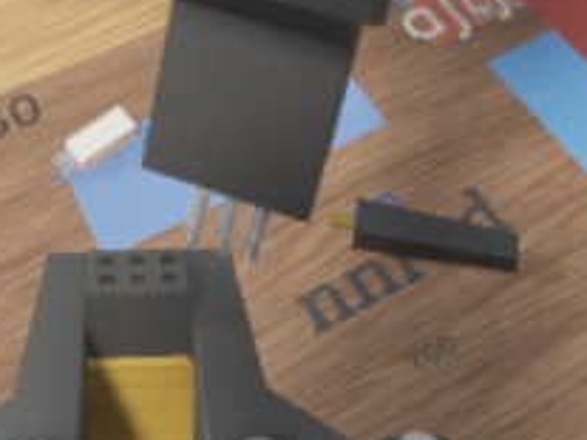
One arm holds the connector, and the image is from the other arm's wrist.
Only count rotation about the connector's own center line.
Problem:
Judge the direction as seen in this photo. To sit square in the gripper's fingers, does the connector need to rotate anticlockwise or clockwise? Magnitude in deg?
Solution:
Clockwise, 17°

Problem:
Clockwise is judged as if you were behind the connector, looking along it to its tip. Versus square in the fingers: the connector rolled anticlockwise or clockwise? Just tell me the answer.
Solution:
Anticlockwise

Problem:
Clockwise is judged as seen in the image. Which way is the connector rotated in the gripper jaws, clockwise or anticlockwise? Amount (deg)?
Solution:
Anticlockwise, 17°

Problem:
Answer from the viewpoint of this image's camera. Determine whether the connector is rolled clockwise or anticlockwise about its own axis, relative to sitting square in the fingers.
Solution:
Anticlockwise
